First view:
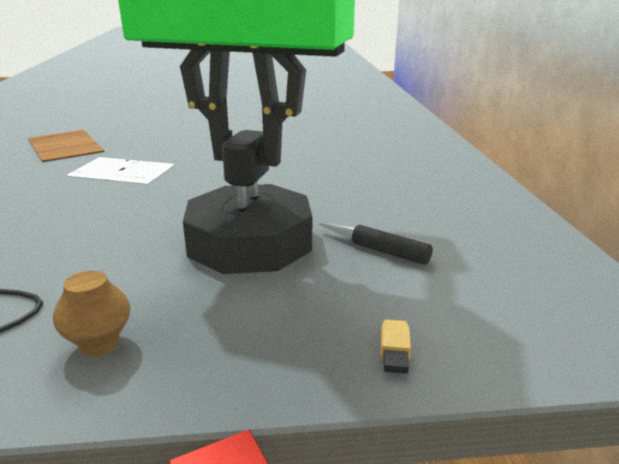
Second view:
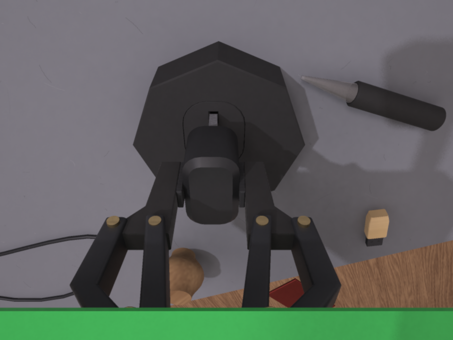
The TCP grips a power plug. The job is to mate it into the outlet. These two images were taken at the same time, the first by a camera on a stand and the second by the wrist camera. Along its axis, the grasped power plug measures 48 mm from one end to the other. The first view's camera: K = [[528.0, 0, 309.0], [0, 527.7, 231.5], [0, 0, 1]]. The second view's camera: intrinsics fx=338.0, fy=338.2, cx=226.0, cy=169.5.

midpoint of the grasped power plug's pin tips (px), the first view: (248, 201)
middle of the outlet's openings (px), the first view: (248, 203)
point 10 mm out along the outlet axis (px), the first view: (247, 190)
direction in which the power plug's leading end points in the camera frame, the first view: [-0.01, 0.89, 0.45]
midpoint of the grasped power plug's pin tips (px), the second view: (214, 137)
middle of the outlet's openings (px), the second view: (214, 135)
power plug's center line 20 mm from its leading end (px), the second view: (213, 159)
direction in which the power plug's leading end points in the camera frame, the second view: [0.00, -0.62, 0.79]
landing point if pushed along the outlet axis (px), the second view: (214, 135)
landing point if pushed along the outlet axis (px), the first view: (248, 203)
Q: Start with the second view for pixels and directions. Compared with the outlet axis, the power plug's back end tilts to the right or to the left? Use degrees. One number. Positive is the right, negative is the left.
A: 0
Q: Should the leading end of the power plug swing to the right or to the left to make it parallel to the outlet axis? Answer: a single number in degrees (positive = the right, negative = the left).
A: 0
